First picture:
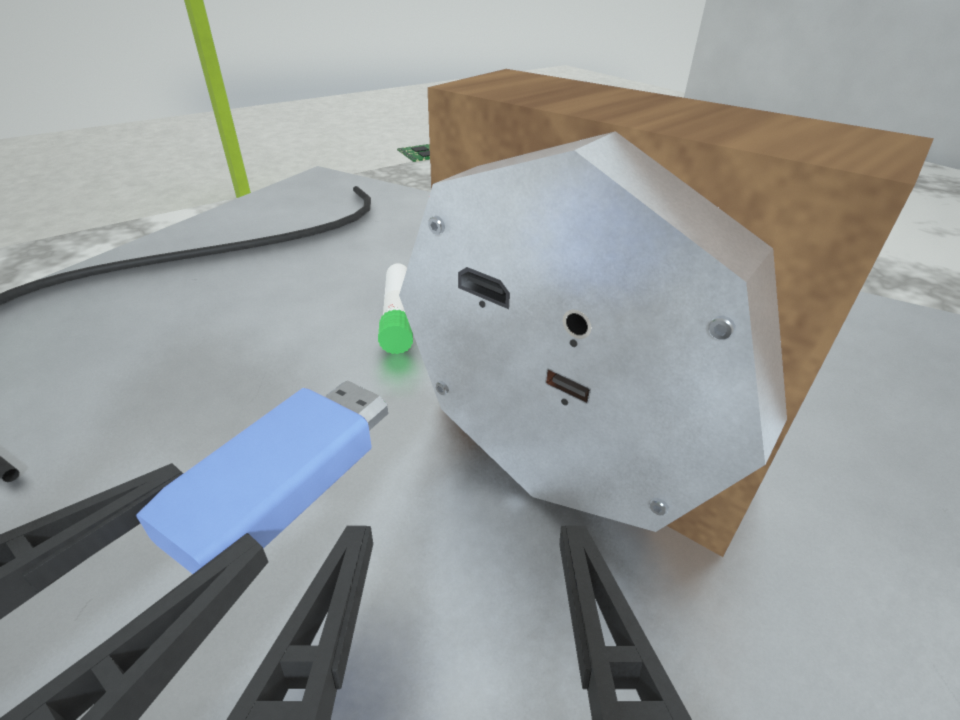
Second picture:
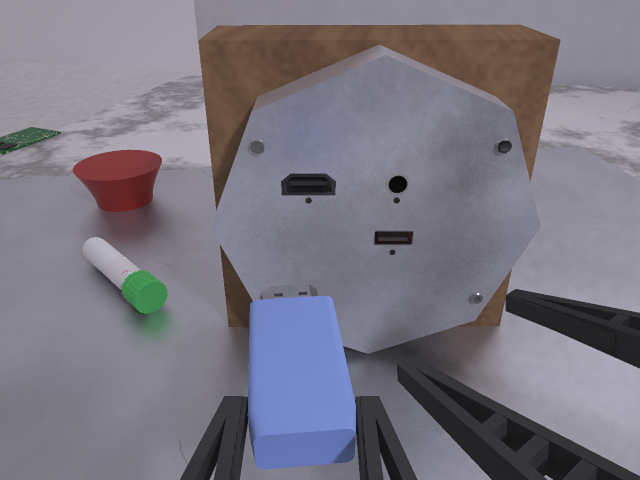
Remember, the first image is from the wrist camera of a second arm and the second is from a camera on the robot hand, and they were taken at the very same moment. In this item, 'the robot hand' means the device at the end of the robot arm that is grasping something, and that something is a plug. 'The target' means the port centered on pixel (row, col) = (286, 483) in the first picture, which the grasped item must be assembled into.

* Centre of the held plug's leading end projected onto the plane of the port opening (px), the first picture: [469, 322]
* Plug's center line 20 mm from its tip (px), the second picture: [294, 342]
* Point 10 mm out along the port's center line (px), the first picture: [458, 301]
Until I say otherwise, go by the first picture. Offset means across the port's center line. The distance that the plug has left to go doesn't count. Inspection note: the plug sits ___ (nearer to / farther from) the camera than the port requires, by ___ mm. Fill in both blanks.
Farther from, 12.6 mm
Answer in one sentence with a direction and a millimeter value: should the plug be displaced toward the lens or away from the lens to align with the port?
It should be displaced 12.6 mm toward the lens.
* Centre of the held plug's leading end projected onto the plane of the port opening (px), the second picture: [295, 222]
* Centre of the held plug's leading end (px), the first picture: [365, 394]
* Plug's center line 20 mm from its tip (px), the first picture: [300, 447]
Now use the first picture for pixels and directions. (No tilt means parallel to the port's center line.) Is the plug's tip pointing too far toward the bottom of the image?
No
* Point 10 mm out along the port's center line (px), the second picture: [308, 198]
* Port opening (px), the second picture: [308, 184]
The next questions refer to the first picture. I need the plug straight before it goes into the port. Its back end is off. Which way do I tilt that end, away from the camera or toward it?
Away from the camera.
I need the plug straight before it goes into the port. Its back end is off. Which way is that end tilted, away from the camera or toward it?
Toward the camera.
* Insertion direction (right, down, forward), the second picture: [0.00, -0.48, 0.87]
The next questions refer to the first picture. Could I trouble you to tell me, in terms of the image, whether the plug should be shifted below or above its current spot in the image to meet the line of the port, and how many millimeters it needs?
Above, 6.2 mm
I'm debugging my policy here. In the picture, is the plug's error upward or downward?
Downward
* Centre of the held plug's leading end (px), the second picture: [289, 291]
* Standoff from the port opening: 38.9 mm
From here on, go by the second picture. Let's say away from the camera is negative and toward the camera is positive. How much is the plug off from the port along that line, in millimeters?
-13.5 mm
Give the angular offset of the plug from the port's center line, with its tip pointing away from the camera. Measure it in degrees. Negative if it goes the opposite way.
0.6
